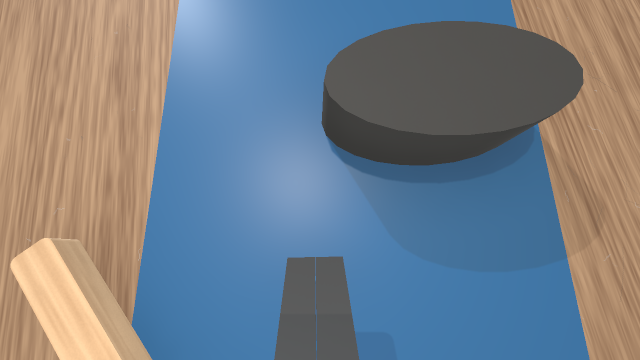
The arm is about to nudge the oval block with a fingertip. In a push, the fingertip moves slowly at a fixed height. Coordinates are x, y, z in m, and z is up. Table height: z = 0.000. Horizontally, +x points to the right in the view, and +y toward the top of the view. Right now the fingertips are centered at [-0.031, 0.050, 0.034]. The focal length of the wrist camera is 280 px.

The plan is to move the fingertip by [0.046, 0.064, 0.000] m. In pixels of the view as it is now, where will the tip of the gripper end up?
[428, 115]

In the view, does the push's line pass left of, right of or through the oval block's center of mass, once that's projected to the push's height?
Through it

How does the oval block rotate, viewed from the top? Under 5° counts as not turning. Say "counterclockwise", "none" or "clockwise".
none
